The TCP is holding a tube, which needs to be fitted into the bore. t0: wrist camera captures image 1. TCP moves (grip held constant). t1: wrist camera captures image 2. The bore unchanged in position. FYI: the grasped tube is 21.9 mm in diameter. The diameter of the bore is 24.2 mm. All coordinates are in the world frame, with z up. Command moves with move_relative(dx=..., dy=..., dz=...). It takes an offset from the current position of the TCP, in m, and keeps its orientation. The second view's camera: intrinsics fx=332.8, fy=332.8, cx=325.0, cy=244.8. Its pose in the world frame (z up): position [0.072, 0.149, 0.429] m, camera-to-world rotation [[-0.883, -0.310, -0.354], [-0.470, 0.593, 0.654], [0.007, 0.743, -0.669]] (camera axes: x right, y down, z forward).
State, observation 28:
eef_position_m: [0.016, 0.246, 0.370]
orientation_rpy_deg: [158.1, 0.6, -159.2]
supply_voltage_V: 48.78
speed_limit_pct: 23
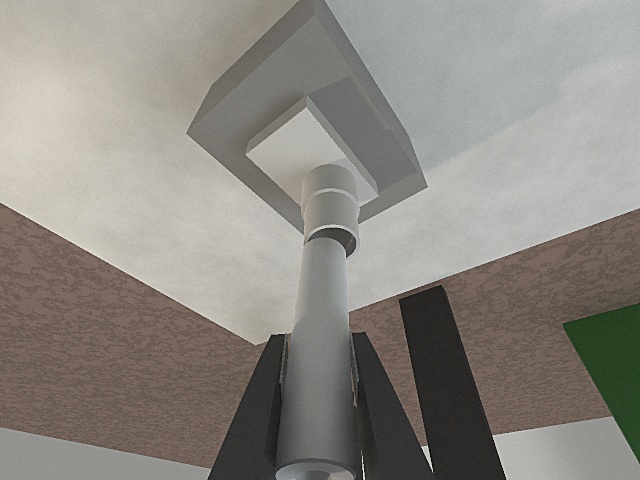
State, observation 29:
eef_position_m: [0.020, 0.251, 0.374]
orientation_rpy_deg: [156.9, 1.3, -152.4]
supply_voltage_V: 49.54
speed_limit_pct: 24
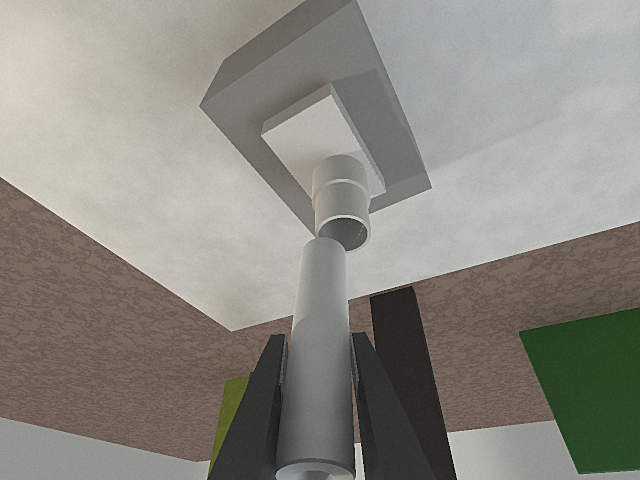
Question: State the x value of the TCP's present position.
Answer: 0.020

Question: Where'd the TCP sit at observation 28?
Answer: [0.016, 0.246, 0.370]

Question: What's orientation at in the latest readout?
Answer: [156.9, 1.3, -152.4]
